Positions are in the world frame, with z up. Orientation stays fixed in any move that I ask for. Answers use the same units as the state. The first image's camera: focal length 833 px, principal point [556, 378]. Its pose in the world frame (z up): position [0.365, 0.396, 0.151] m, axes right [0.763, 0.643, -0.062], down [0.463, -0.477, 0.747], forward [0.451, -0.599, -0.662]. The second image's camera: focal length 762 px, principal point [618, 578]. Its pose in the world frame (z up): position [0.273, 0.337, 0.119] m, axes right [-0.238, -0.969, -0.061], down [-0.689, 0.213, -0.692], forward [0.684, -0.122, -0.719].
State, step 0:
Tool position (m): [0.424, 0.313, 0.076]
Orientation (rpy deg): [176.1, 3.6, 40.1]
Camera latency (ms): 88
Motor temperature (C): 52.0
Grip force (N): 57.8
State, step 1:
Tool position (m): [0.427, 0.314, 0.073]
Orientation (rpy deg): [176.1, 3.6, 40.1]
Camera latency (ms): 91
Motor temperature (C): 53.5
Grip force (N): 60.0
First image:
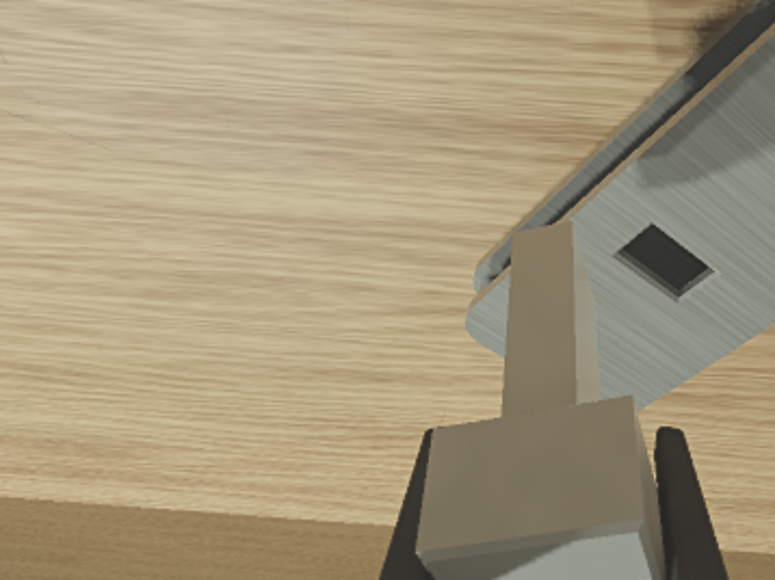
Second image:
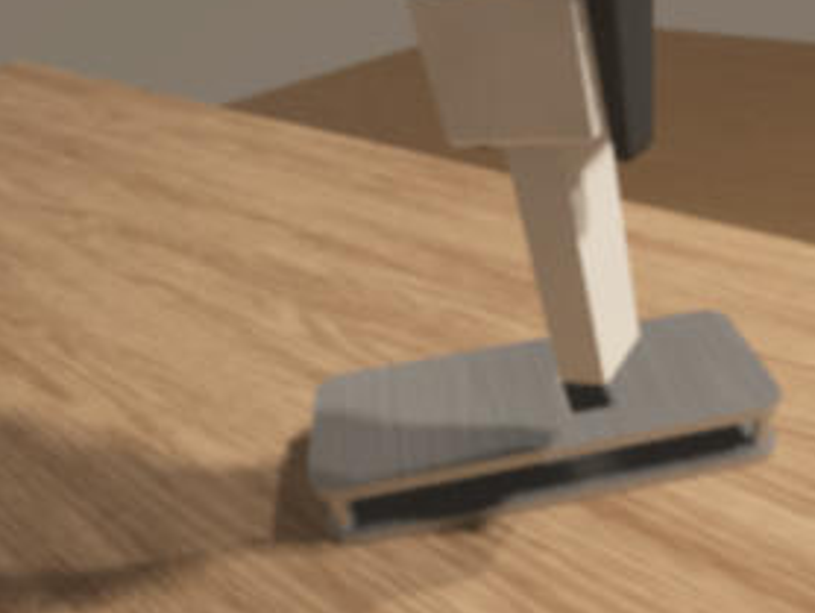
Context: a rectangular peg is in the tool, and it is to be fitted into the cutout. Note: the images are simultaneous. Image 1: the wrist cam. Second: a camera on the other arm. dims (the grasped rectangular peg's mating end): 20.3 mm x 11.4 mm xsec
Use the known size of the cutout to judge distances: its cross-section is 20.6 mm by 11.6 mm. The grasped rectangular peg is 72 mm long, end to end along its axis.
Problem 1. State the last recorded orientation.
[176.1, 3.6, 40.1]
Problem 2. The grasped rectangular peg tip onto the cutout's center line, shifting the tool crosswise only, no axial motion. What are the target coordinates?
[0.459, 0.314, 0.073]
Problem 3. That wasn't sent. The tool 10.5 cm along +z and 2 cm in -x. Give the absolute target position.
[0.407, 0.314, 0.178]
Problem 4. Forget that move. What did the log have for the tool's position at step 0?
[0.424, 0.313, 0.076]
